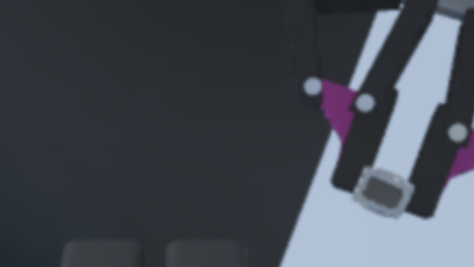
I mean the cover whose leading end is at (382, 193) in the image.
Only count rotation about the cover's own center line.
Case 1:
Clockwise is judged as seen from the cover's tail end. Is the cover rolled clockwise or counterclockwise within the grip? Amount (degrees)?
Counterclockwise, 4.0°
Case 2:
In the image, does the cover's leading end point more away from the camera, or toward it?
Toward
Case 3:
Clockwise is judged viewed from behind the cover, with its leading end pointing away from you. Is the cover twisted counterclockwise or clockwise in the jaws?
Counterclockwise
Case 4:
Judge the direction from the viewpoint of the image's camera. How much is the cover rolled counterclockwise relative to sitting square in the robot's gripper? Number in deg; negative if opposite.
-4.0
